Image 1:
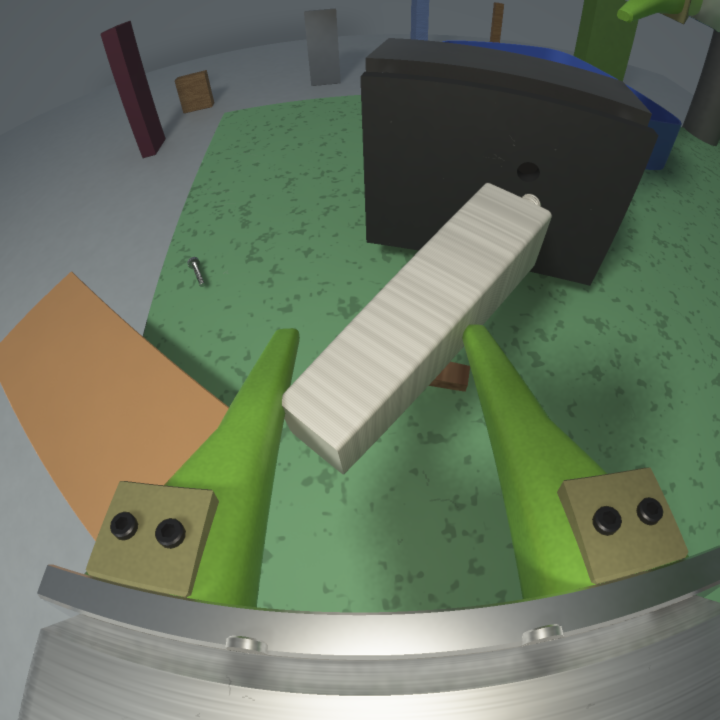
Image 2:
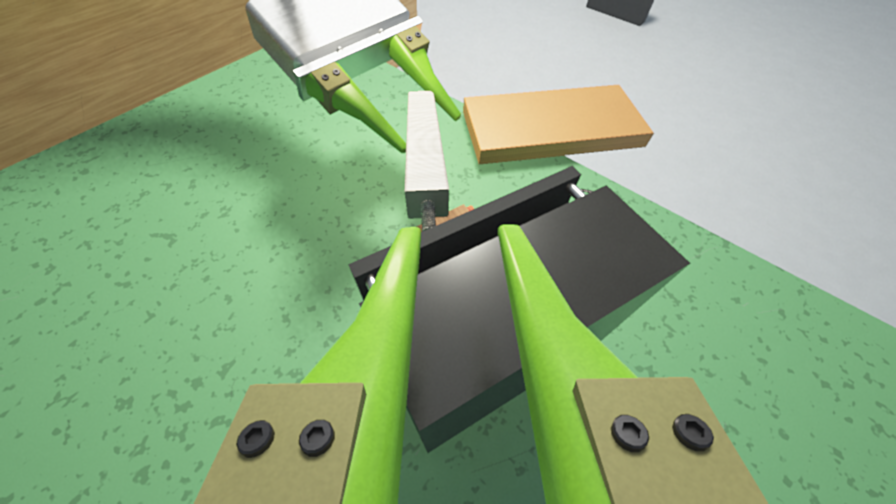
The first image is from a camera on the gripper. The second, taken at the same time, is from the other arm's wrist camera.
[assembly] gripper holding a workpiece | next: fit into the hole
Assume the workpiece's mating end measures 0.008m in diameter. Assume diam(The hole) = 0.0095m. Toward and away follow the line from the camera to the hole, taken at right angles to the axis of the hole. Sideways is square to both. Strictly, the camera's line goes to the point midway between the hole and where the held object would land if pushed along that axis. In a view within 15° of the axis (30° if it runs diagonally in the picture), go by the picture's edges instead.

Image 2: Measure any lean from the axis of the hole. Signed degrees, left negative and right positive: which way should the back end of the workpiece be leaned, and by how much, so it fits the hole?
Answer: -24°

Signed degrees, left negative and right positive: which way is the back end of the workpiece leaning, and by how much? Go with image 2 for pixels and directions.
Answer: +24°

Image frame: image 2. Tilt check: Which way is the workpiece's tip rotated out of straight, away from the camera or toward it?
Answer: The tip is rotated 9° toward the camera.

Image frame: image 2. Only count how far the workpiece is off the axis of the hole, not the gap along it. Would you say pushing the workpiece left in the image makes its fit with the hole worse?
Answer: Yes

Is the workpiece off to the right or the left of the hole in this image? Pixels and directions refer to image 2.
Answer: The left

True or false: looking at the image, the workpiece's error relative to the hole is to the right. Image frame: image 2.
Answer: False

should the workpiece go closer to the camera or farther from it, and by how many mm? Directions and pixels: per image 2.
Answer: closer to the camera, 2 mm
